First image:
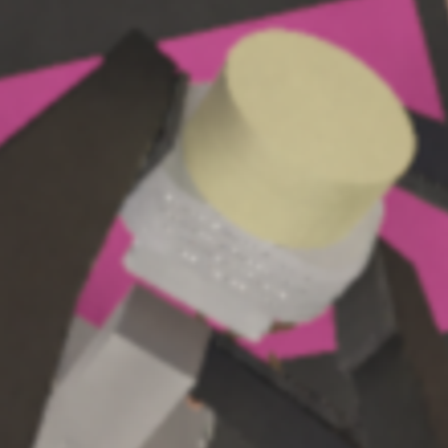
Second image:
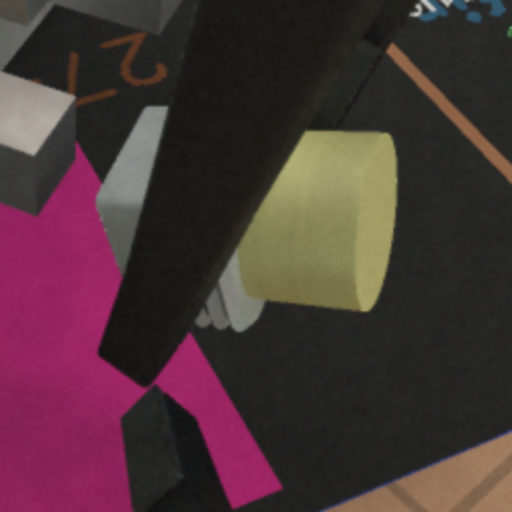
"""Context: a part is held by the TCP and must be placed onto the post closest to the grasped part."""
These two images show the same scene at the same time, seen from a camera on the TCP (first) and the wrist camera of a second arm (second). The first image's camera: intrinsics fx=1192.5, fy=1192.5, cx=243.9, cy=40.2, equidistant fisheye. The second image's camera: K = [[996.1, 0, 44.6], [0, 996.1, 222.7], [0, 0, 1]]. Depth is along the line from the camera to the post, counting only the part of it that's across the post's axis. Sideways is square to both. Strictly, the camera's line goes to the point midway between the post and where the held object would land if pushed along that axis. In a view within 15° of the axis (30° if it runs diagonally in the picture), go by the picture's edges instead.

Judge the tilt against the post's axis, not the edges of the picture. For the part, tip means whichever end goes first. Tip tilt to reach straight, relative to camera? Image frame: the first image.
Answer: 19° toward the camera.

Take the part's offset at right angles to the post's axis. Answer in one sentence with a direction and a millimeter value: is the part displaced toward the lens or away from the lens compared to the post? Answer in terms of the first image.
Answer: It is displaced 5 mm away from the lens.
